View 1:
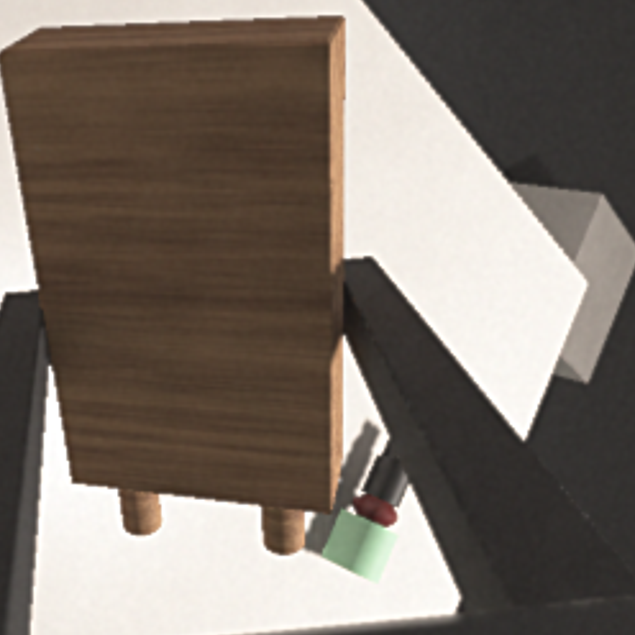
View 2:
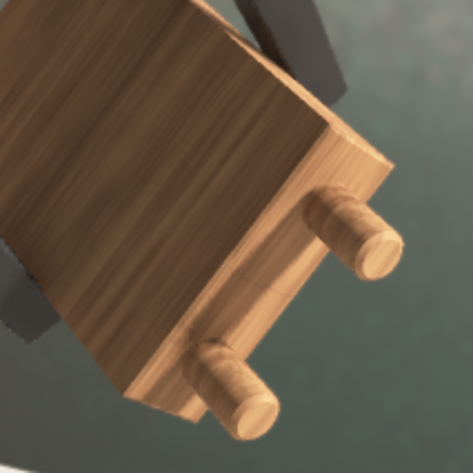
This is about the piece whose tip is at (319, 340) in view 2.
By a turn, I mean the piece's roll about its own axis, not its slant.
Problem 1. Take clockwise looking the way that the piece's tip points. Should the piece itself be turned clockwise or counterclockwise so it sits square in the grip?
Counterclockwise
